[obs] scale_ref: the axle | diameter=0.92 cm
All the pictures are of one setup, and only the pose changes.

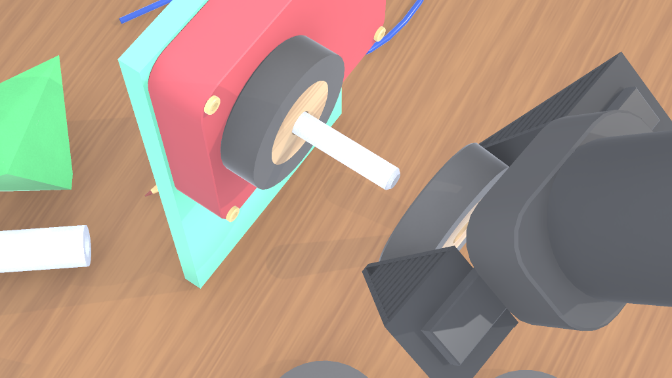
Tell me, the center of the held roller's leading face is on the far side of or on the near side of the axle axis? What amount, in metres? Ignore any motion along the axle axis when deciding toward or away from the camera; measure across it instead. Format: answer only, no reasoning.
0.0035 m to the far side

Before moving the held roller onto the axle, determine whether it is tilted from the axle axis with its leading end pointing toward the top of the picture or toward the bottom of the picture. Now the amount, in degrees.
6° up

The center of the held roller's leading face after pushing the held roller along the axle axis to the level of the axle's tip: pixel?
(395, 186)

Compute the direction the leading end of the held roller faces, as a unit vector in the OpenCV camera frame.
[-0.77, -0.60, 0.23]

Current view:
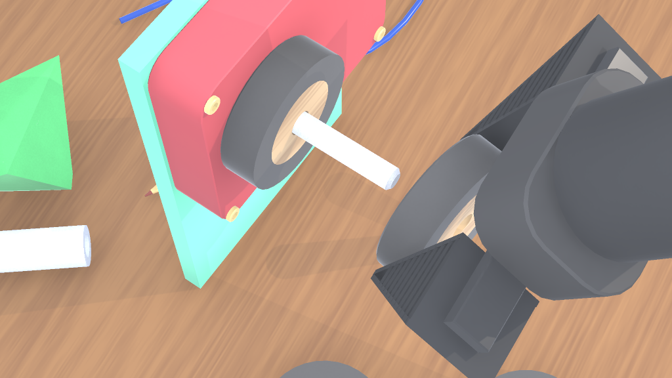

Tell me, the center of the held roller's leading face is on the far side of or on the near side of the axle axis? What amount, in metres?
0.0045 m to the near side

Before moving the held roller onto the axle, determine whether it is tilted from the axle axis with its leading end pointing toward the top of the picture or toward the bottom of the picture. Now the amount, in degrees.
7° up

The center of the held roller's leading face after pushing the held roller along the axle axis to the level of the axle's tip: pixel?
(394, 177)

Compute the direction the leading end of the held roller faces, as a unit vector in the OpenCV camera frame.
[-0.73, -0.61, 0.31]
